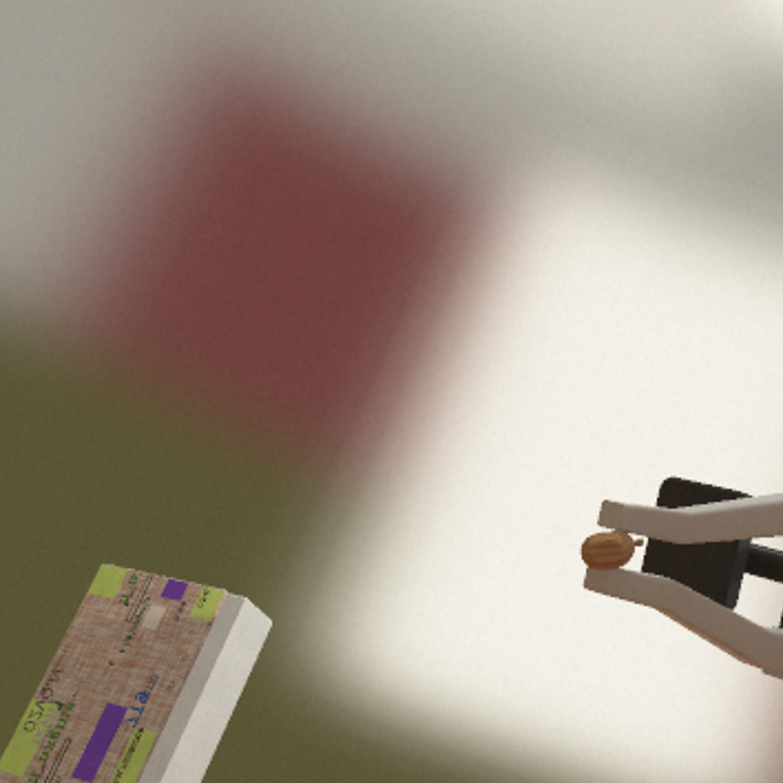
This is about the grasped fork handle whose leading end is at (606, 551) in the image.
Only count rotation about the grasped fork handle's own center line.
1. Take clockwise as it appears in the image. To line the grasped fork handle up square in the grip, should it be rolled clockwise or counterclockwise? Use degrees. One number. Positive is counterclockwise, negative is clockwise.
-18
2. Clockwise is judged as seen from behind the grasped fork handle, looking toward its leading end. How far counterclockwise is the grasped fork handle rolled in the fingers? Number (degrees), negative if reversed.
-18
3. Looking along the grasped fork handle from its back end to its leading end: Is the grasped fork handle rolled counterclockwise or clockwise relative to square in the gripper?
Clockwise
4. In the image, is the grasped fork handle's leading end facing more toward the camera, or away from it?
Toward
